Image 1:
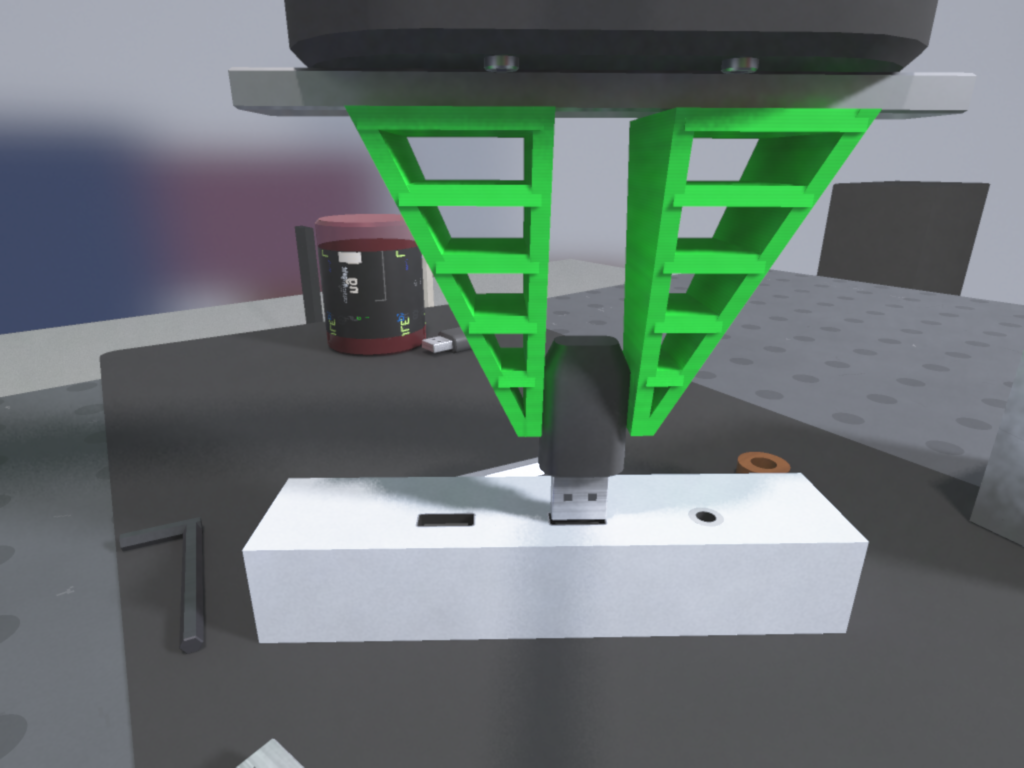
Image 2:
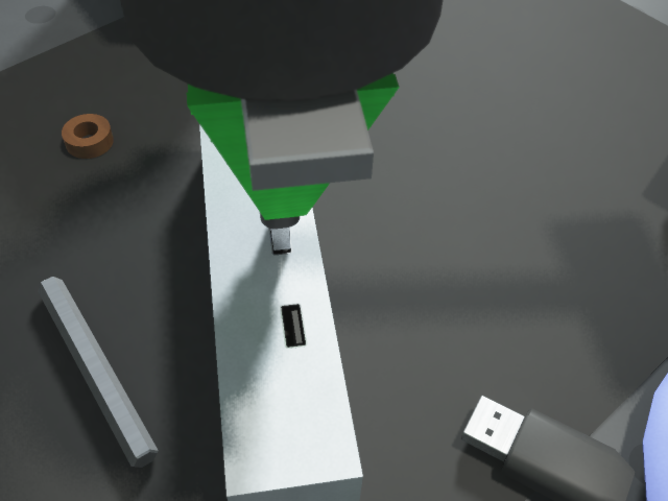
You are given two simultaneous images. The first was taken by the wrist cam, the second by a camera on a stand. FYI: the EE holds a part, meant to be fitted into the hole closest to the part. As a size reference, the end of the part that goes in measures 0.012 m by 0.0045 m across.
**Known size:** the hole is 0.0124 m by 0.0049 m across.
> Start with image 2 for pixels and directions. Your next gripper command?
It's lined up and straight, so guide it straight in.
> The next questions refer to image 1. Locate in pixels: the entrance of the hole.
(576, 518)
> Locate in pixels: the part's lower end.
(577, 514)
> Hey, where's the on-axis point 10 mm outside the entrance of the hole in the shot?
(578, 478)
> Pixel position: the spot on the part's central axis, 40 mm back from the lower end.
(586, 341)
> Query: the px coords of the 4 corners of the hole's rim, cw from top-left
(548, 512), (602, 512), (606, 524), (550, 525)
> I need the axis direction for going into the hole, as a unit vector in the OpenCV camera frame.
[0.00, 0.94, 0.35]
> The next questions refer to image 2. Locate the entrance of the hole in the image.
(279, 235)
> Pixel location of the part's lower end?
(279, 232)
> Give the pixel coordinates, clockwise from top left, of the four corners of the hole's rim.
(268, 219), (286, 217), (291, 252), (273, 254)
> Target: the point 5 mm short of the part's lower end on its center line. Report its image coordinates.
(279, 220)
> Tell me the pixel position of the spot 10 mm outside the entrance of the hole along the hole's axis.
(278, 211)
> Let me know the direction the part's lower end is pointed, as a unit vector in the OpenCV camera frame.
[-0.02, 0.62, 0.79]
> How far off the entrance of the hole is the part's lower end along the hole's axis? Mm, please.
1.1 mm
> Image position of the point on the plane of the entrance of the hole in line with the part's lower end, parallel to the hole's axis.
(279, 235)
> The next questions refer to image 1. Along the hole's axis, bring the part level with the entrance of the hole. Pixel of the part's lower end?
(577, 518)
